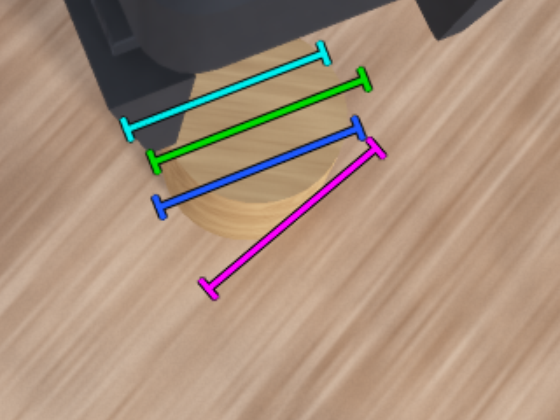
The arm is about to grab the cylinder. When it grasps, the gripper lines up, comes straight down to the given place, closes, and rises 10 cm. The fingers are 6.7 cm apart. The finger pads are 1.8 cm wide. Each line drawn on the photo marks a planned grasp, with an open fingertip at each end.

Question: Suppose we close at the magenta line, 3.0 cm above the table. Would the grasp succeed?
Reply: No.
